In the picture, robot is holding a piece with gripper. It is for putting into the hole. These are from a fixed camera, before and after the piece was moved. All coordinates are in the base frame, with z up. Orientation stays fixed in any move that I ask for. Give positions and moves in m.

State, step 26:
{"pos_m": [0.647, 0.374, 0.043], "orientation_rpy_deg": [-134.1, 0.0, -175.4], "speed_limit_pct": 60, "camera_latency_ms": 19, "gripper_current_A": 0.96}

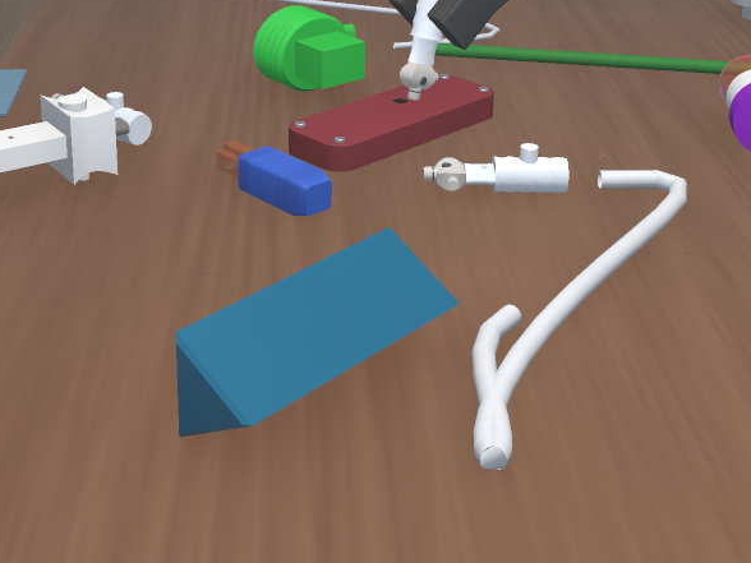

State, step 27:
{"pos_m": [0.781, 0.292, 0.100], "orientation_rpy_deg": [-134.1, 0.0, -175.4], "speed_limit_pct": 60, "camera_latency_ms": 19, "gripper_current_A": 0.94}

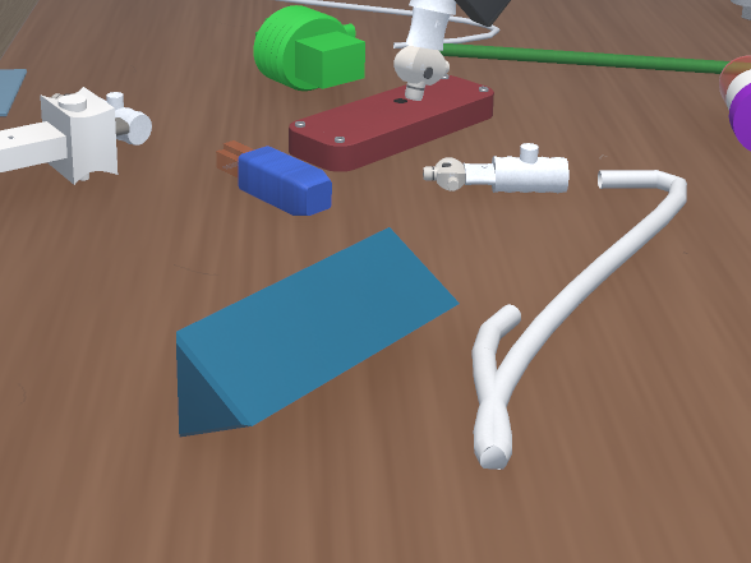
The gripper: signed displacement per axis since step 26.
[0.134, -0.082, 0.057]
